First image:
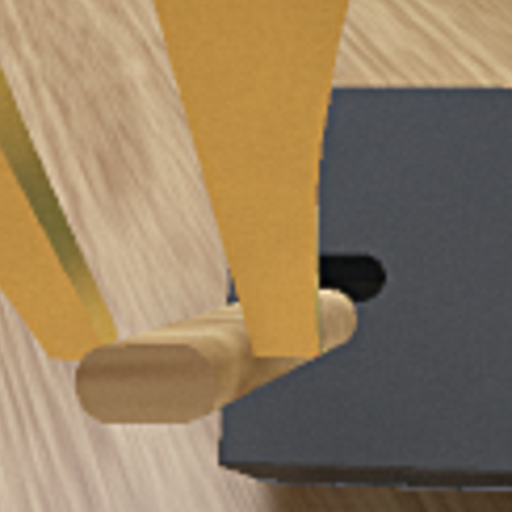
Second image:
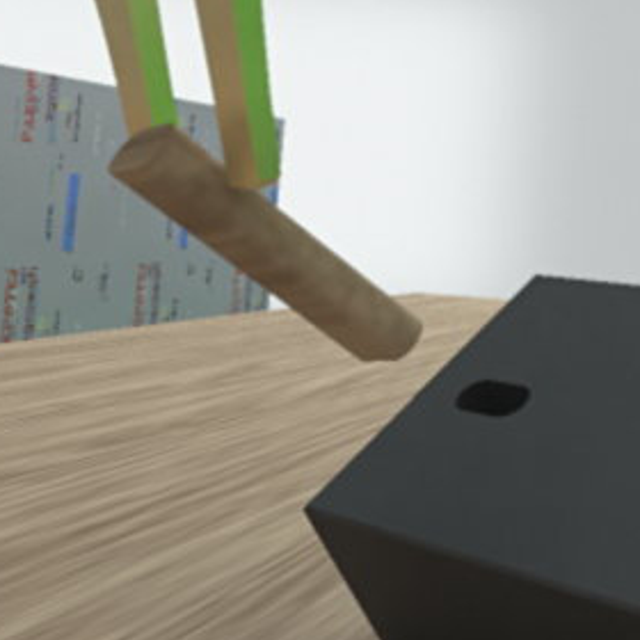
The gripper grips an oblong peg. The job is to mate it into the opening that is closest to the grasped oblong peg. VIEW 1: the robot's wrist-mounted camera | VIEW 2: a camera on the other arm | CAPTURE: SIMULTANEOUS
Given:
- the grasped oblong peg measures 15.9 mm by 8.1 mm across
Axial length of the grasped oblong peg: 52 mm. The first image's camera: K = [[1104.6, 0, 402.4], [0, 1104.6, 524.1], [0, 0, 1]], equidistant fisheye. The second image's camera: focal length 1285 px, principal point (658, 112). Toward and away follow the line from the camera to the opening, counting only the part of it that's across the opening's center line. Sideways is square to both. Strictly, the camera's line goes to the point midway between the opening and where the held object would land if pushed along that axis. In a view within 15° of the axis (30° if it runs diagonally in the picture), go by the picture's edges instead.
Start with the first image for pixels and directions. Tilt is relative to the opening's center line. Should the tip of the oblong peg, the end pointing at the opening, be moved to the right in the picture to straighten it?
No
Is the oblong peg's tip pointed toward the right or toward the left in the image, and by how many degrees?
Toward the right, 18°
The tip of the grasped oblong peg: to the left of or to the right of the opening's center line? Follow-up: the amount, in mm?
Left, 8 mm
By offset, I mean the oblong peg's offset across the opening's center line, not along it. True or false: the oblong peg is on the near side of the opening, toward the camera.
True
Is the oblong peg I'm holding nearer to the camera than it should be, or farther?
It's nearer than it should be.
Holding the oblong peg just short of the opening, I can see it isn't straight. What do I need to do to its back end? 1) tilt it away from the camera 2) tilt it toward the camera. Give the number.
1
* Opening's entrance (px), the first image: (337, 277)
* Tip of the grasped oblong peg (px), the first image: (302, 319)
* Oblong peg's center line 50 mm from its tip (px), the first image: (151, 381)
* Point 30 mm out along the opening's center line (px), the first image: (308, 223)
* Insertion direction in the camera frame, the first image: [0.08, 0.03, 1.00]
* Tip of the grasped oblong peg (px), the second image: (389, 340)
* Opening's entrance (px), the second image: (492, 398)
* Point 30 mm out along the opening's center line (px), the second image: (425, 261)
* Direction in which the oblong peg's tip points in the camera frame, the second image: [0.59, 0.63, 0.51]
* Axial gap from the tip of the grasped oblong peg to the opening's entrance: 23 mm
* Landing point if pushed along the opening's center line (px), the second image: (443, 444)
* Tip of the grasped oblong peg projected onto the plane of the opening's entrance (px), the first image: (325, 349)
